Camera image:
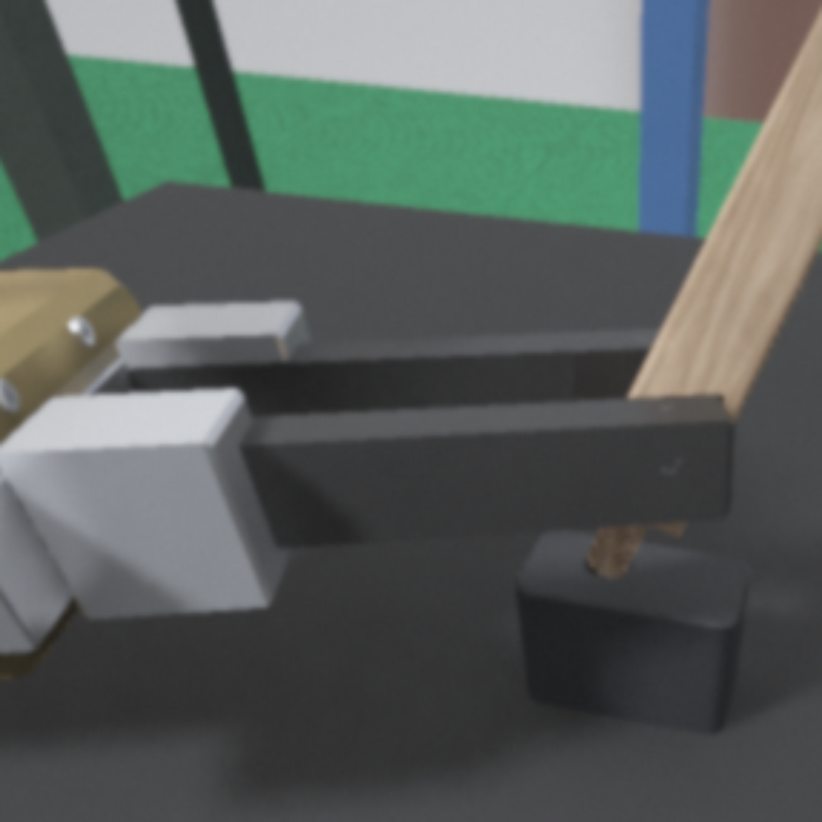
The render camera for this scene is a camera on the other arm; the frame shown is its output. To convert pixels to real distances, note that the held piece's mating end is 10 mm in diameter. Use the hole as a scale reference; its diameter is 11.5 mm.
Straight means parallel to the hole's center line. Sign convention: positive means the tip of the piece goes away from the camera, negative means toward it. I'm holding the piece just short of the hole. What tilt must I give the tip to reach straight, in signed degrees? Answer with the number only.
-4
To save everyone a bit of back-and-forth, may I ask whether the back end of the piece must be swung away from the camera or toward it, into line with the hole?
Away
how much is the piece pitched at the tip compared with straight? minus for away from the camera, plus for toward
-4°
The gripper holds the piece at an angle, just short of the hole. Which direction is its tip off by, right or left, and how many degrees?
Left, 22 degrees
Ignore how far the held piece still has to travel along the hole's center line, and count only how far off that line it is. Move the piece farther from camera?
Yes
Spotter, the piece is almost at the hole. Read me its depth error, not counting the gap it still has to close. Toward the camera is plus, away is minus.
+13.2 mm
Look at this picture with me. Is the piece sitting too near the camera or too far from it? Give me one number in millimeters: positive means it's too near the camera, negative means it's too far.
+13.2 mm
